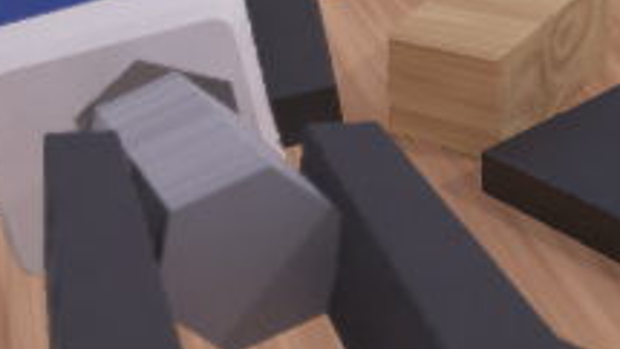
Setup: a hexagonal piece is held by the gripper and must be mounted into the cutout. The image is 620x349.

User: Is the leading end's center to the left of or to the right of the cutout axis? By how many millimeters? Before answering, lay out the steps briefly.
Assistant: Leading end at [161, 153], cutout at [162, 142]
Gap along the axis ≈ 3.8 mm
Pushed straight in, it lands at [161, 141]
Its miss has a component of 0.3 px left
Scale that way ≈ 6.92 px/mm
Offset = 0.3 / 6.92 = 0.0 mm
=> 0.0 mm
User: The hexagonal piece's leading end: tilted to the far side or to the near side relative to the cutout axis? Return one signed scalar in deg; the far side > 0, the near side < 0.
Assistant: 4
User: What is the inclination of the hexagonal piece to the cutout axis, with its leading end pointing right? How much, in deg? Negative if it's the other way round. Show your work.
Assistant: Leading end at [161, 153]
30 mm back along its center line: [234, 244]
If it were straight, that would be at [160, 260]
The difference has a component of 74.7 px right
At about 8.47 px/mm, that's 74.7 / 8.47 = 8.8 mm
Its tail end leans asin(8.8 / 30) = 17° that way, so its leading end points left
=> -17
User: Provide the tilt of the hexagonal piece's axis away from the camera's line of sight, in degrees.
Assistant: 28°
